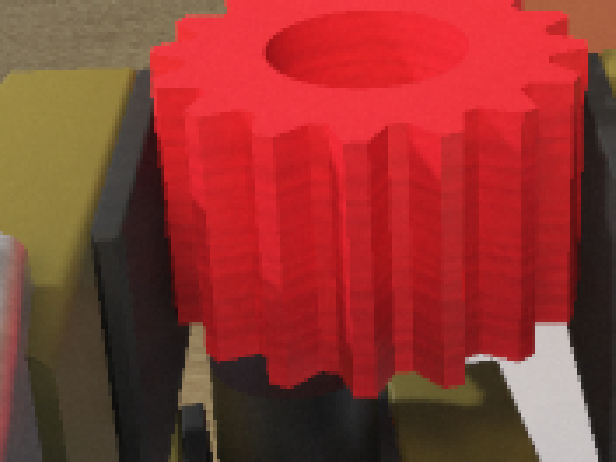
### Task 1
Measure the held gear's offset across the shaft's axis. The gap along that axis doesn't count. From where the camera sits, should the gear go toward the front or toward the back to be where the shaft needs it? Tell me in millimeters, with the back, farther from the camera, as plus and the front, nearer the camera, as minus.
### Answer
+1.0 mm
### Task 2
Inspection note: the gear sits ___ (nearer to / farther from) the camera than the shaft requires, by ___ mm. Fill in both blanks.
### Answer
Nearer to, 1.0 mm
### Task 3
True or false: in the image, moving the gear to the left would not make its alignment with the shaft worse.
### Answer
True
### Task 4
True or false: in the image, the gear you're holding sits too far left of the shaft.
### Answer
False
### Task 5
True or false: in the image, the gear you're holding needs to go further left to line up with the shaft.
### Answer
True
